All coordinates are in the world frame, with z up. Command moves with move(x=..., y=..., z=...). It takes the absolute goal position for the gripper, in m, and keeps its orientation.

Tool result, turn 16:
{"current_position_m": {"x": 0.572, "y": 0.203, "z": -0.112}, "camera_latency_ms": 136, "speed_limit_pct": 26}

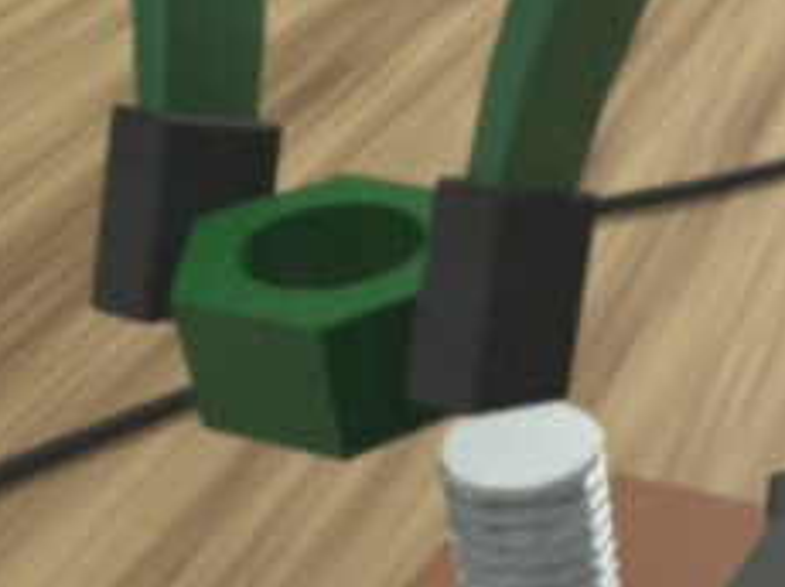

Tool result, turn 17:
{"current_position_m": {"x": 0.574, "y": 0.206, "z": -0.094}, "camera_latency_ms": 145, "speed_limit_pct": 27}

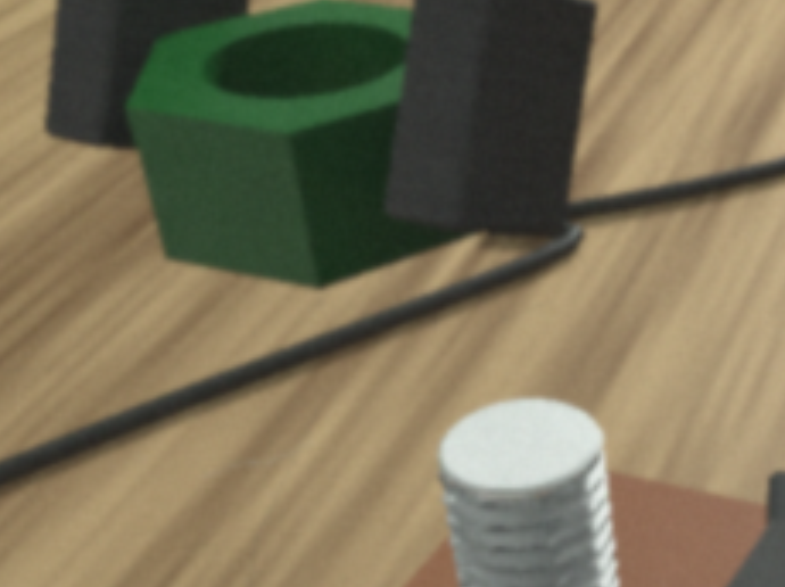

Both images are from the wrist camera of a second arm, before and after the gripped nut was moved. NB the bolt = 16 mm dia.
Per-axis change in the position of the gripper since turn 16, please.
{"x": 0.002, "y": 0.003, "z": 0.018}
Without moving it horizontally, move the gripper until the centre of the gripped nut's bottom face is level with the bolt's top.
move(x=0.574, y=0.206, z=-0.120)
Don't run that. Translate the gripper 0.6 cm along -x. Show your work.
Now at {"x": 0.574, "y": 0.206, "z": -0.094}
Move by {"x": -0.006, "y": 0.000, "z": 0.000}
x: 0.574 - 0.006 = 0.568
y: 0.206 + 0.000 = 0.206
z: -0.094 + 0.000 = -0.094
Answer: move(x=0.568, y=0.206, z=-0.094)
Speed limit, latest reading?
27%
